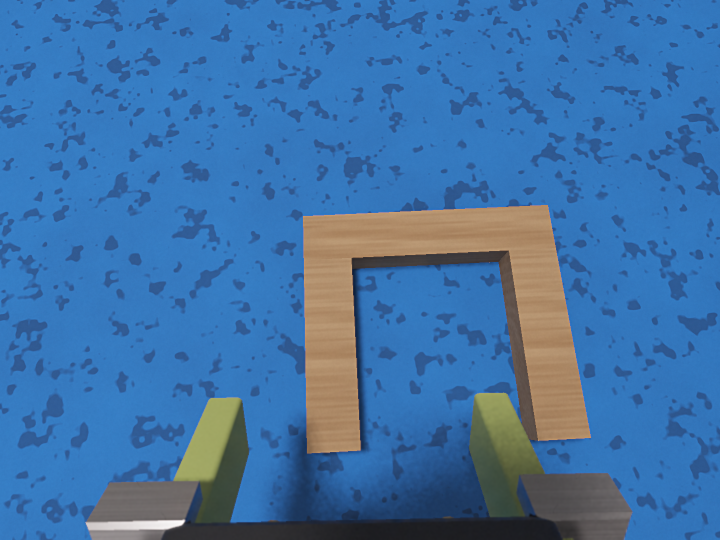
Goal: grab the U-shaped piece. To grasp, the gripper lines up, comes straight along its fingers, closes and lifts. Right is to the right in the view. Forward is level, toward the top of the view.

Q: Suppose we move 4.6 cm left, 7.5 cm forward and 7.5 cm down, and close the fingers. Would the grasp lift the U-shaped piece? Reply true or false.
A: false
